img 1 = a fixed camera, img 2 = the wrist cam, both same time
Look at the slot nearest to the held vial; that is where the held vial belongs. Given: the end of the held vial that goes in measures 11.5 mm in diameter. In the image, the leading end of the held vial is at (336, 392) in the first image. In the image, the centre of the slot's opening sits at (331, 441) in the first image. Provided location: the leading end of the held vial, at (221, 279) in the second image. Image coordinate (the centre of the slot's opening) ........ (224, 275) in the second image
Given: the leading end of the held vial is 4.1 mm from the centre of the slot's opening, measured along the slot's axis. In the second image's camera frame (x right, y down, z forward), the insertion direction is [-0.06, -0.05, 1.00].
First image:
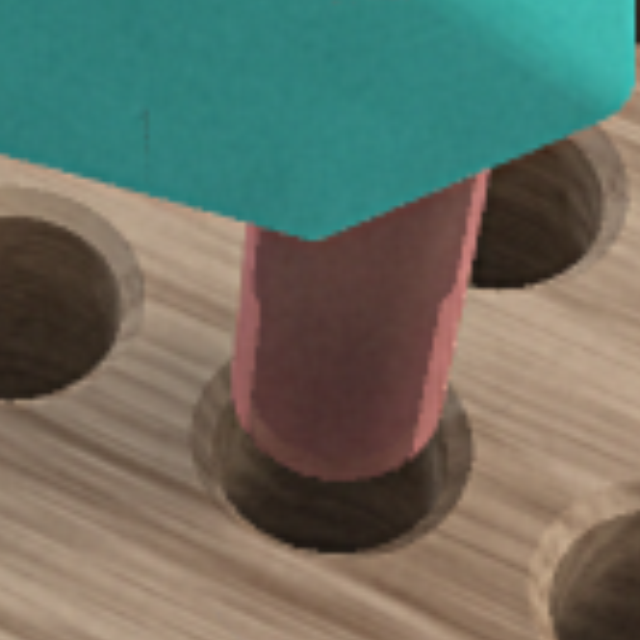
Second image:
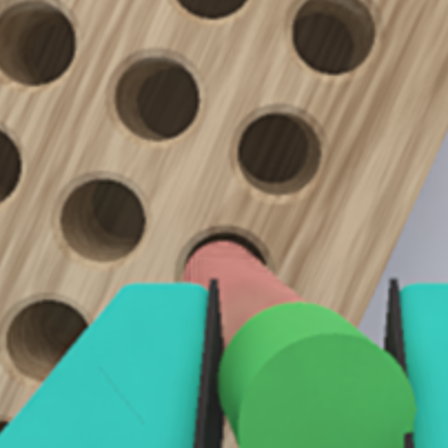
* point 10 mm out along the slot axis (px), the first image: (343, 336)
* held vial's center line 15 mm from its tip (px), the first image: (355, 262)
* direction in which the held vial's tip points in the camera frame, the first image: [0.07, 0.47, 0.88]
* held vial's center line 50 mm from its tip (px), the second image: (281, 360)
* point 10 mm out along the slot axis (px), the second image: (223, 286)
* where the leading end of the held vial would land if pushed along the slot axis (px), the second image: (221, 275)
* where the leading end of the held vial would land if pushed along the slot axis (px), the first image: (331, 434)

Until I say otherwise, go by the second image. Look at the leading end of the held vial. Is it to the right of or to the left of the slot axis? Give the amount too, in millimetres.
left, 0.5 mm

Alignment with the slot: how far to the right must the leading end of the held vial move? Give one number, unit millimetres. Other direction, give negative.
0.5

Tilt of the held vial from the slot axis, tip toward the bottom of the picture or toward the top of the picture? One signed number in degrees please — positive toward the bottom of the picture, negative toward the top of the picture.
0

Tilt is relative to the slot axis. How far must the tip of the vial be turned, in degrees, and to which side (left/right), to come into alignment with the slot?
8 degrees, right

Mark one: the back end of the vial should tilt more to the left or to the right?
left
